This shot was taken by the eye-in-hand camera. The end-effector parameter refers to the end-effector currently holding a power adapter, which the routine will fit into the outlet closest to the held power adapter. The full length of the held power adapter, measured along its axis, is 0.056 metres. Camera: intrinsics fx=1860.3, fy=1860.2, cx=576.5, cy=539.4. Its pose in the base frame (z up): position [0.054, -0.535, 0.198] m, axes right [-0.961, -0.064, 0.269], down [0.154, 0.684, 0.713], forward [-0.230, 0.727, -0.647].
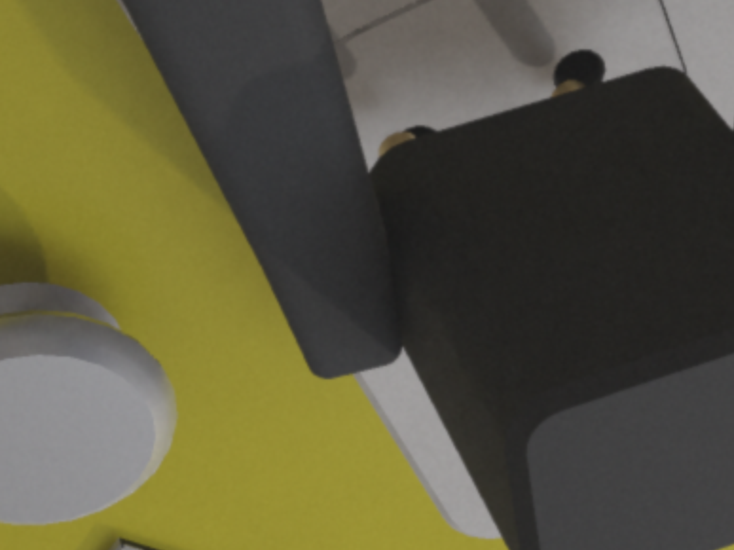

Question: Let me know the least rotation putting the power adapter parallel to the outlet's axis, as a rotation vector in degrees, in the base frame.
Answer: [-3, 6, 0]

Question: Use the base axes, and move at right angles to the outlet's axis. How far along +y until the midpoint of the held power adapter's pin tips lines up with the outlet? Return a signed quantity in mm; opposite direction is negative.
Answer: +1.2

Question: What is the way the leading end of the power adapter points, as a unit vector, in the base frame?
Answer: [0.10, 0.05, -0.99]

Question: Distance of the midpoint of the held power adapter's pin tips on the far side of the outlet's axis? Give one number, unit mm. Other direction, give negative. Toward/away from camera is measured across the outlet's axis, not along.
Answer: -2.1

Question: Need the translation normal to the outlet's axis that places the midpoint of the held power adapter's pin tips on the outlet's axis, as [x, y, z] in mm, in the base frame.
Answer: [-2.5, 1.2, 0.0]

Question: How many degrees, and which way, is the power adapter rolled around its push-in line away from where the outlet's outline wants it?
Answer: 15° clockwise.

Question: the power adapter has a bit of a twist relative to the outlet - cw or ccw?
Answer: cw

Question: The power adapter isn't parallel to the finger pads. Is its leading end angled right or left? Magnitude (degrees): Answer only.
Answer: 6° left

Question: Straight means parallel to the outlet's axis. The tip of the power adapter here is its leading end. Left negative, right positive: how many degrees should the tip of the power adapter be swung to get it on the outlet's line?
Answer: 6°

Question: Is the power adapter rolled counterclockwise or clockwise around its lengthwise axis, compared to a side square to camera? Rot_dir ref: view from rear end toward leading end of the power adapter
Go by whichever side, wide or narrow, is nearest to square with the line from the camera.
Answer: Clockwise
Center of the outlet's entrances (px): (498, 110)
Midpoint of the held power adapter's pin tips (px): (482, 121)
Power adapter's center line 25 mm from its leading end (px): (570, 255)
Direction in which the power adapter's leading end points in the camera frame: [-0.37, -0.66, 0.65]
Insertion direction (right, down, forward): [-0.27, -0.71, 0.65]
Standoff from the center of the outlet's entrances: 3.4 mm
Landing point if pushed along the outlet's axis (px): (475, 103)
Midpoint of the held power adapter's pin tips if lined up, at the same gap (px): (506, 129)
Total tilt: 6°
